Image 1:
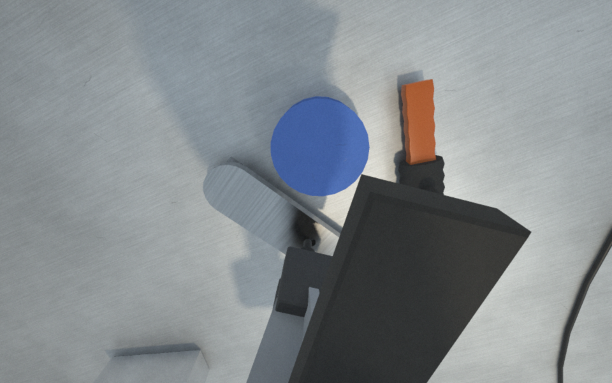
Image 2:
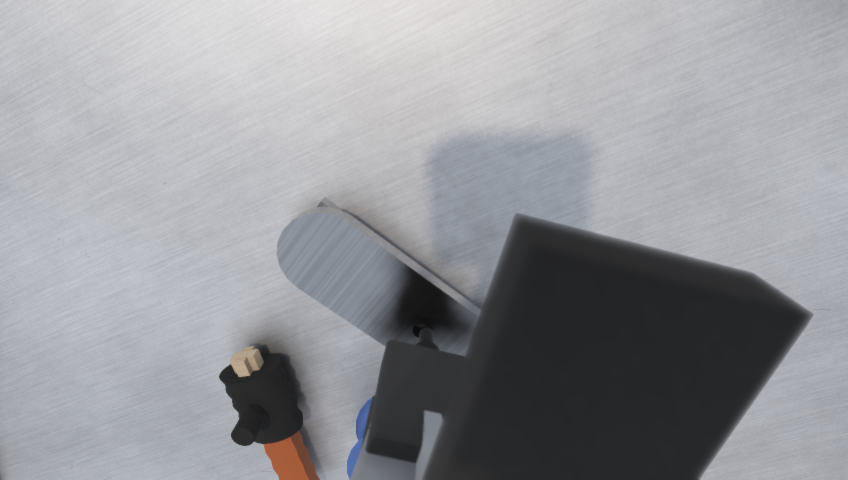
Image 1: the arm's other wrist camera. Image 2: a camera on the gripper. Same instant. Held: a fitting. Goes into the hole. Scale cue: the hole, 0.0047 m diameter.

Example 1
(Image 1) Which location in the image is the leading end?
[307, 242]
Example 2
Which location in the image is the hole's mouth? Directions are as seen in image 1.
[311, 242]
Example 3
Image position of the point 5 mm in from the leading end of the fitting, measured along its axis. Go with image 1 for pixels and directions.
[307, 247]
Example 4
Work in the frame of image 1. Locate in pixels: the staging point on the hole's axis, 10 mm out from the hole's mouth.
[310, 253]
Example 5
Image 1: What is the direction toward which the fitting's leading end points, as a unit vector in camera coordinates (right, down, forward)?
[0.03, -0.38, 0.92]
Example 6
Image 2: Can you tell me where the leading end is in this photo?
[426, 333]
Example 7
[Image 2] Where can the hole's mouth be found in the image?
[420, 331]
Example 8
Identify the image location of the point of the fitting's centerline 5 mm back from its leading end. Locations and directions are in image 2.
[426, 342]
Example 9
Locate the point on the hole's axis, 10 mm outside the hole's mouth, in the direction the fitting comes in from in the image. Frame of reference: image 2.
[419, 351]
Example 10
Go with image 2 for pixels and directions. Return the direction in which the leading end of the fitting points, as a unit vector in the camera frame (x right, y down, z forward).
[0.03, -0.38, 0.92]
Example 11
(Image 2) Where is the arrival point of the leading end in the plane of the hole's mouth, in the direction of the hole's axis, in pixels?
[426, 332]
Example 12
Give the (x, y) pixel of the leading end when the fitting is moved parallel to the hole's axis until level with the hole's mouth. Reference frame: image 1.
[307, 241]
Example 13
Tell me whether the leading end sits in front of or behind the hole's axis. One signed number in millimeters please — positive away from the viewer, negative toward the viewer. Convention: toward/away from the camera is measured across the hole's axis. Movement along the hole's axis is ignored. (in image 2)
0.3
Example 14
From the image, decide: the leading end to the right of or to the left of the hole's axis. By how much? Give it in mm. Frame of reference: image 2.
Right, 1.8 mm
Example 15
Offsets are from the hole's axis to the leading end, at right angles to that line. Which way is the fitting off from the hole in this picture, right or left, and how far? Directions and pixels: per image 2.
Right, 1.8 mm
